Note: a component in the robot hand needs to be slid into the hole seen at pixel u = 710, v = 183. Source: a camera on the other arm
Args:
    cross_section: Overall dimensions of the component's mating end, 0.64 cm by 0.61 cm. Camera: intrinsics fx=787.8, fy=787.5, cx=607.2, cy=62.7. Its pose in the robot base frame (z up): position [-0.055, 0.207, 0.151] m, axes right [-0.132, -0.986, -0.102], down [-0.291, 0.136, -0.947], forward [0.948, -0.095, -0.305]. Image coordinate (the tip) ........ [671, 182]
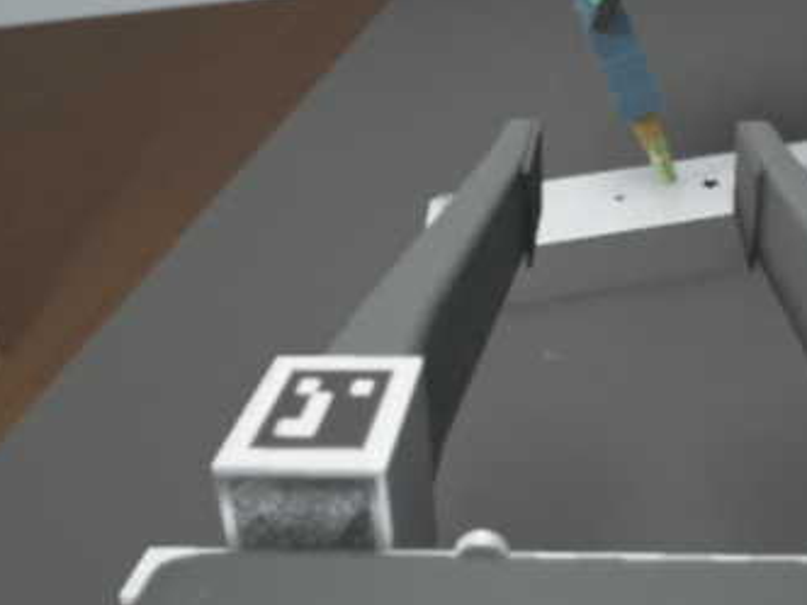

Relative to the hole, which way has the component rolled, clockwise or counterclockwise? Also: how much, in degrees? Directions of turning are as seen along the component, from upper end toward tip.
Unclear from this view: somewhere between 8 degrees clockwise and 51 degrees counterclockwise. A closer look or another angle would help.
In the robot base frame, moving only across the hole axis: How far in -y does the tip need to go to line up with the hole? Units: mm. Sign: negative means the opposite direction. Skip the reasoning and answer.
13
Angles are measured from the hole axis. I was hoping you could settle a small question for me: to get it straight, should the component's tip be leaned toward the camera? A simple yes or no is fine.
No
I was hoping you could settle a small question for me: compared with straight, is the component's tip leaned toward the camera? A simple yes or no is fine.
Yes
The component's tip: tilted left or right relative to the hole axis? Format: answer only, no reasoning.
right
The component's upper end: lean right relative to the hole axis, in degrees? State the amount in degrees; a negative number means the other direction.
-17
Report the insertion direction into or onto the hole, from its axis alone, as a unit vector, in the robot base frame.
[0.00, 0.00, -1.00]
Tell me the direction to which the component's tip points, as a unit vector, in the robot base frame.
[-0.28, -0.25, -0.93]
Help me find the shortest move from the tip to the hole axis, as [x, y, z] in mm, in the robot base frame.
[-2.5, -12.8, 0.0]
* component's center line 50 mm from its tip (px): [614, 43]
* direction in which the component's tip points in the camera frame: [0.38, 0.93, 0.04]
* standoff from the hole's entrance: 2 mm
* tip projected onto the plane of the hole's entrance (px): [671, 186]
